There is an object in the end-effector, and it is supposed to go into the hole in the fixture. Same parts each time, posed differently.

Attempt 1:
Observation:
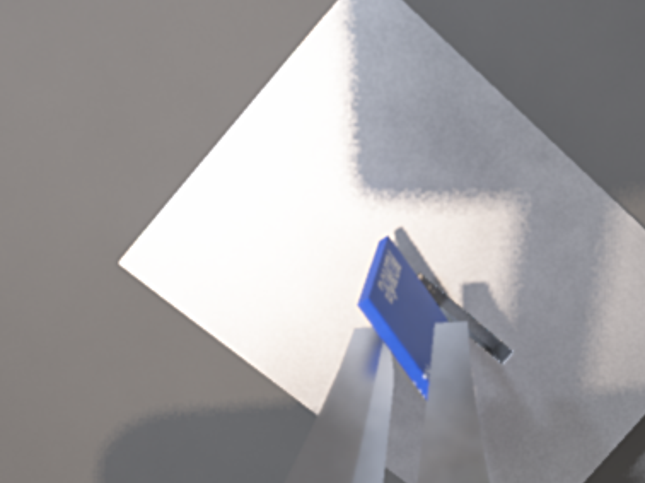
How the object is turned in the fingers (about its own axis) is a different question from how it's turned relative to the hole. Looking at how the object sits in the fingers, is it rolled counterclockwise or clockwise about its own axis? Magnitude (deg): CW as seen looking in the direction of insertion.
counterclockwise, 29°
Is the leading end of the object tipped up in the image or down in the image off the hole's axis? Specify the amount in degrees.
up, 10°
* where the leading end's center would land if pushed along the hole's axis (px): (413, 275)

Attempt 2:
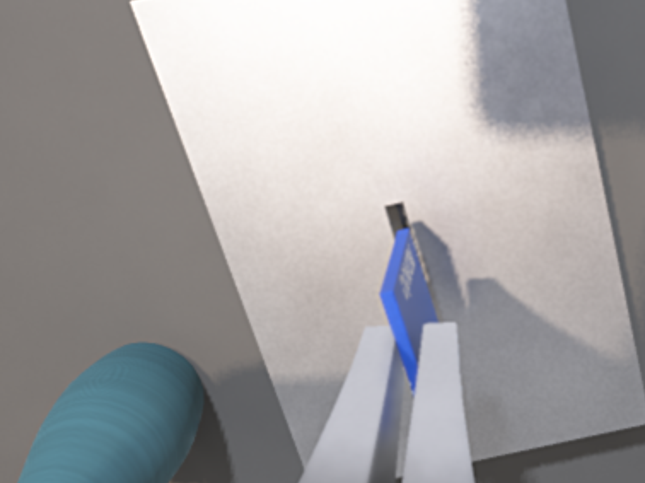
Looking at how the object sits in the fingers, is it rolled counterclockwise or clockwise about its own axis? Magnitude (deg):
counterclockwise, 12°
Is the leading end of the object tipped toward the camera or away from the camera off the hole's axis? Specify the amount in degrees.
0°
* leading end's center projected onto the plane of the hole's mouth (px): (426, 272)

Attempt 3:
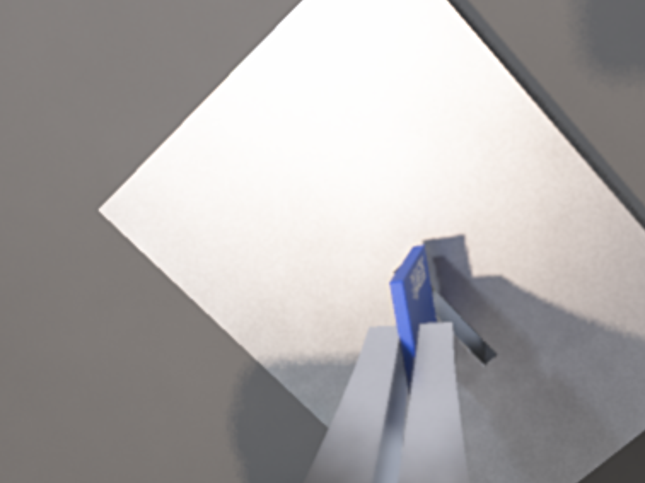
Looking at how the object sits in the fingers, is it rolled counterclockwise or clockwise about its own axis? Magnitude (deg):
counterclockwise, 5°
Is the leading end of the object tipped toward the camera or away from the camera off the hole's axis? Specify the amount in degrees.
away, 4°
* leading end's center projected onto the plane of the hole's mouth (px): (431, 298)

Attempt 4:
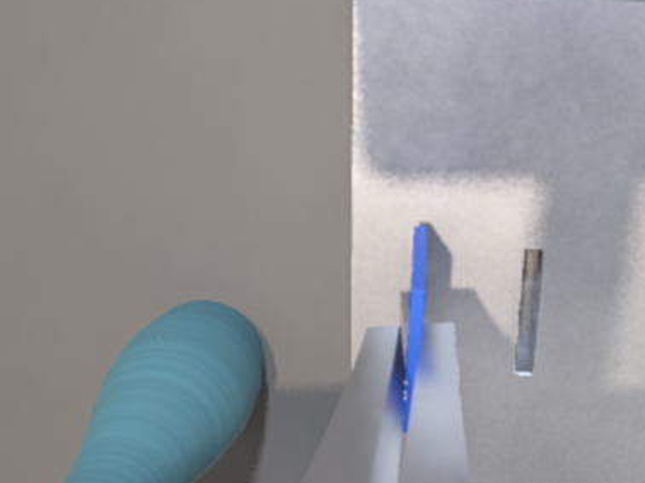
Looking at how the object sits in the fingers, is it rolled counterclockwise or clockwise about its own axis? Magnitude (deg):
clockwise, 8°
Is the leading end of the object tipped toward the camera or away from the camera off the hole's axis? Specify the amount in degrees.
toward, 1°
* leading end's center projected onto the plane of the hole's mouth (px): (418, 277)

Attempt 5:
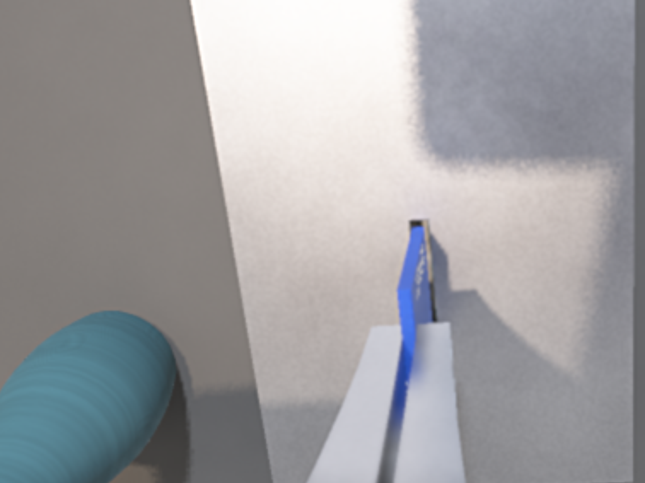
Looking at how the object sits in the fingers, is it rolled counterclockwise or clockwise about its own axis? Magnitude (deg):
0°
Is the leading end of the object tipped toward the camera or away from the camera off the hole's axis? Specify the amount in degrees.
0°
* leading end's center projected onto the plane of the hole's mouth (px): (424, 286)

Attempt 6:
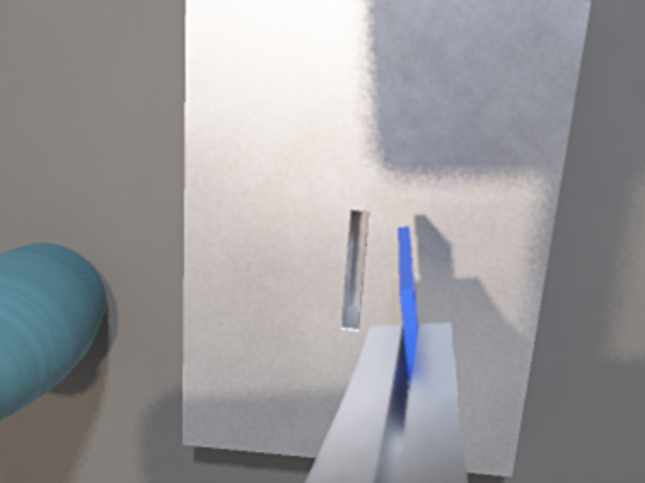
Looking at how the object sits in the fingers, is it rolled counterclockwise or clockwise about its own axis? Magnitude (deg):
0°
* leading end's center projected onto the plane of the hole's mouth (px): (413, 253)

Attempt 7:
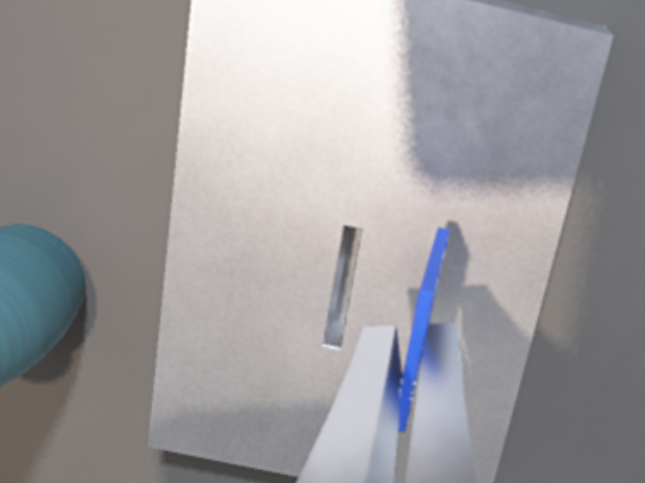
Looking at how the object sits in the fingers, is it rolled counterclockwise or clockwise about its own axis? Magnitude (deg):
clockwise, 15°
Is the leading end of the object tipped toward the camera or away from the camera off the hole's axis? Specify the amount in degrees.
toward, 1°
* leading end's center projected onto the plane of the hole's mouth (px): (435, 269)

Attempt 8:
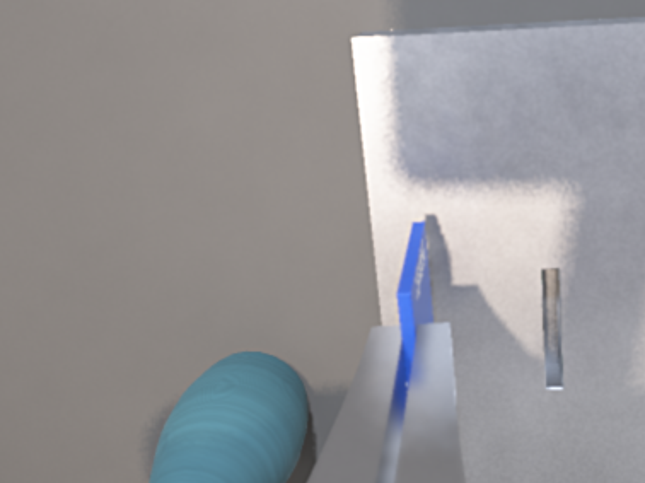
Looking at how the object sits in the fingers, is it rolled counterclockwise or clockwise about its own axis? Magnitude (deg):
0°
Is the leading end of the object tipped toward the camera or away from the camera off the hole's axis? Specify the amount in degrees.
toward, 5°
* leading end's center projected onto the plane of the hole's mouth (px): (428, 263)
